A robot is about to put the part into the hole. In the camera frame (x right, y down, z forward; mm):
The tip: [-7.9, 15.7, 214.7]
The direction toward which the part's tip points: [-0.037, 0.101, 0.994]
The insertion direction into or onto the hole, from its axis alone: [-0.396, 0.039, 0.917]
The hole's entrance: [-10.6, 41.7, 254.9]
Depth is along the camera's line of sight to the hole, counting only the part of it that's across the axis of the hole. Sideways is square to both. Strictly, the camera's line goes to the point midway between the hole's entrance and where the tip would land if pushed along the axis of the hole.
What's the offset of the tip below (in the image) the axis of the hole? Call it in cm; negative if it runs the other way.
-2.07
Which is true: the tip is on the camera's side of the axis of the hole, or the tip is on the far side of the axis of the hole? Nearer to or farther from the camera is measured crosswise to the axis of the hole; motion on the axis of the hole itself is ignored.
camera's side
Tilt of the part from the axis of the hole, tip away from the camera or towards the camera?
away
